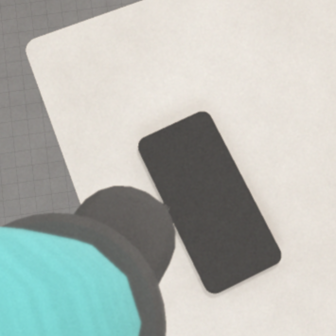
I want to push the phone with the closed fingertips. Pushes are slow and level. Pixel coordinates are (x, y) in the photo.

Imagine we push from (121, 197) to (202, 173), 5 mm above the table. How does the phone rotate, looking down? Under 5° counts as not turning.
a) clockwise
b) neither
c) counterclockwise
a
